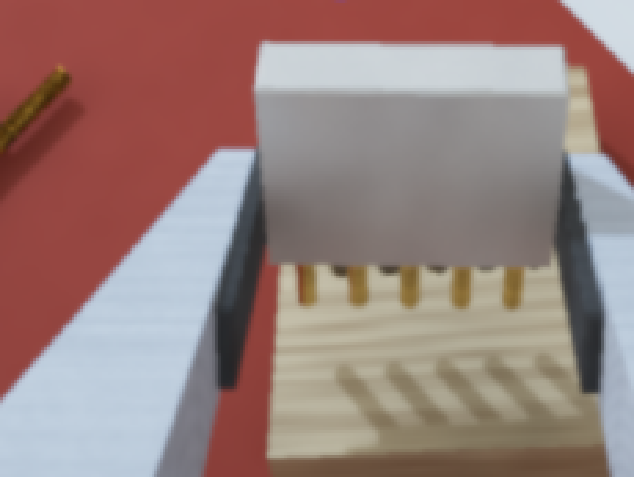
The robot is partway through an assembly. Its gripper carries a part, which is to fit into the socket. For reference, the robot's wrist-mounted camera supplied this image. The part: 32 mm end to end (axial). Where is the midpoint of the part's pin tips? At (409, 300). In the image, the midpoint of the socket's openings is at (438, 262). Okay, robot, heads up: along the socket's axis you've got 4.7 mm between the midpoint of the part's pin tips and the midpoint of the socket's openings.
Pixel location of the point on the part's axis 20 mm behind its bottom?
(411, 161)

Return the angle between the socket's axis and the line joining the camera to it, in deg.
39

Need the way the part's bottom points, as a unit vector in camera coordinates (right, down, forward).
[-0.01, 0.79, 0.61]

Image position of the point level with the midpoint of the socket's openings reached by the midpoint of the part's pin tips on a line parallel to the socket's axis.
(411, 329)

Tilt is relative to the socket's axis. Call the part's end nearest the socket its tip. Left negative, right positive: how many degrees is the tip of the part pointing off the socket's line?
-3°

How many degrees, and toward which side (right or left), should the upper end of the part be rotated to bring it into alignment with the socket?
3° to the left

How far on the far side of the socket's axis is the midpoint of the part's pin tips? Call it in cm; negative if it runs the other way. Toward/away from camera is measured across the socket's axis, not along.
-0.8

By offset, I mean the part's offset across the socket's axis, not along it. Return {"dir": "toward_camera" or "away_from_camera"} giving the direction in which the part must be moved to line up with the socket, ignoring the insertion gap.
{"dir": "away_from_camera"}

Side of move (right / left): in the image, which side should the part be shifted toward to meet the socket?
Right

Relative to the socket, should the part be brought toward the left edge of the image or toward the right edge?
It should be brought toward the right edge.
